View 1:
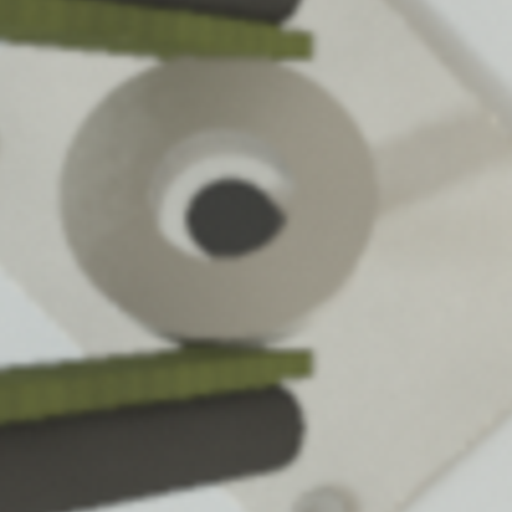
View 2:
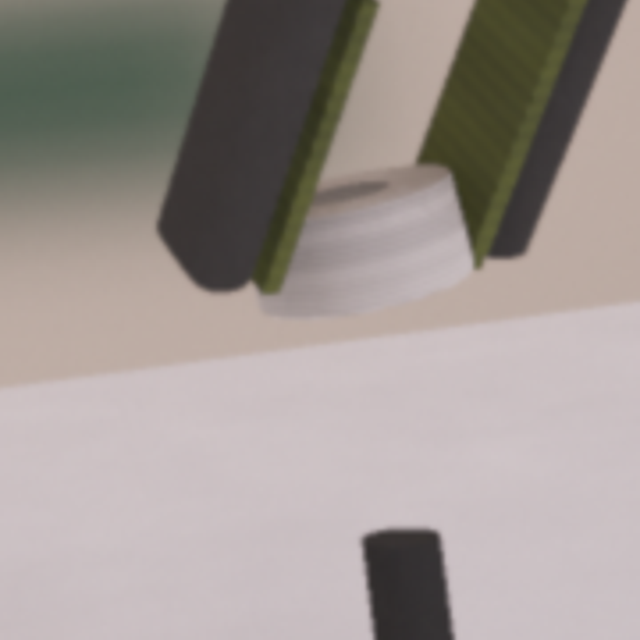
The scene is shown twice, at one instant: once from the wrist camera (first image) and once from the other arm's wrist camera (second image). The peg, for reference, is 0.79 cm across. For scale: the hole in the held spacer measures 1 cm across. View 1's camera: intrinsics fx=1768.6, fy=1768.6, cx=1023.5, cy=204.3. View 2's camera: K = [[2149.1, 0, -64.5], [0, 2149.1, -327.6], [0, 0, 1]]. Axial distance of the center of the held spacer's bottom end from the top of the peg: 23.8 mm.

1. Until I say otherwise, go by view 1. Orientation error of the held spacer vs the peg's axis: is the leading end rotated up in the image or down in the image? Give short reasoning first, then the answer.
Leading end at x=230, y=216
10 mm back along its center line: x=222, y=193
If it were straight, that would be at x=222, y=212
The difference has a component of 19.5 px up in the image
At about 13.28 px/mm, that's 19.5 / 13.28 = 1.5 mm
Its back end leans asin(1.5 / 10) = 9° that way, so its leading end points down in the image
Answer: down
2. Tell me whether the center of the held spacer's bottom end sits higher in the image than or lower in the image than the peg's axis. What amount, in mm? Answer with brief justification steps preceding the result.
Leading end at x=230, y=216, peg at x=231, y=219
Gap along the axis ≈ 23.8 mm
Pushed straight on, it lands at x=245, y=224
Its miss has a component of 5.2 px down in the image
Scale that way ≈ 10.76 px/mm
Offset = 5.2 / 10.76 = 0.5 mm
Answer: 0.5 mm lower
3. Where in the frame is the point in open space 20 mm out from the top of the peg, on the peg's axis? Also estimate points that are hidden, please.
x=217, y=212
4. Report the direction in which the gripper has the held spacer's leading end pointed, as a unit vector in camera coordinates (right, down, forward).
[-0.35, 0.18, 0.92]
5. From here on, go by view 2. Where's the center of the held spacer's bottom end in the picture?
x=365, y=288
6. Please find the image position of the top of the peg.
x=400, y=536
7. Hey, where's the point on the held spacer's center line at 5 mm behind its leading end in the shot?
x=353, y=238
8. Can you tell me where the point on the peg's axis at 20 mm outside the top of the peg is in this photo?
x=373, y=328
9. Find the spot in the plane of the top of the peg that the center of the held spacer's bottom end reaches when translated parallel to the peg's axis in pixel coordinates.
x=397, y=534
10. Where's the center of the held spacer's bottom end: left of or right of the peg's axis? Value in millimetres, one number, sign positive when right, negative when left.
-0.3
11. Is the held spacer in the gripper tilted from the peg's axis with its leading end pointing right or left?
right
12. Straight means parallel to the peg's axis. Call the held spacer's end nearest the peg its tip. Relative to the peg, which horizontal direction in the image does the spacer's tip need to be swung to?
Left
